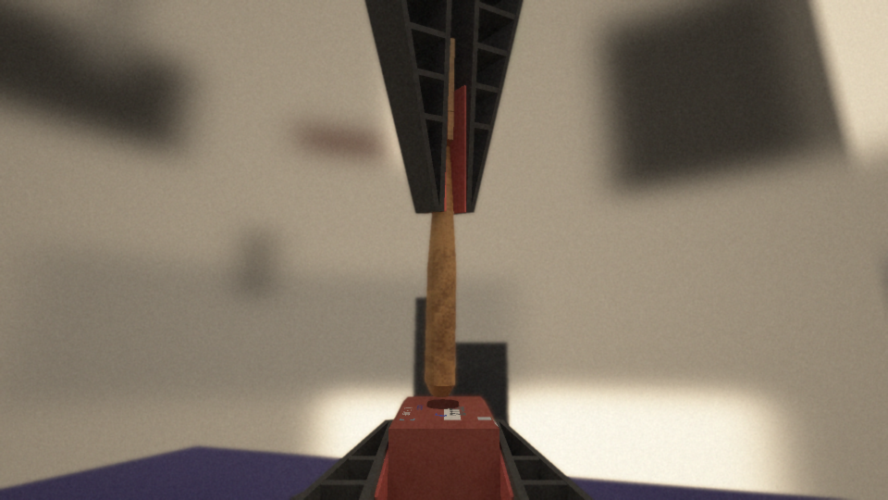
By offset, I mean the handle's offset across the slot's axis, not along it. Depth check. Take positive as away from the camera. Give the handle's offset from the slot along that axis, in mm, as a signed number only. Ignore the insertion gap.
+4
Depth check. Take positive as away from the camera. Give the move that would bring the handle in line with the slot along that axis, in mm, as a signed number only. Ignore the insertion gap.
-4
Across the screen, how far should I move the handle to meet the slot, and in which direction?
1 mm to the right
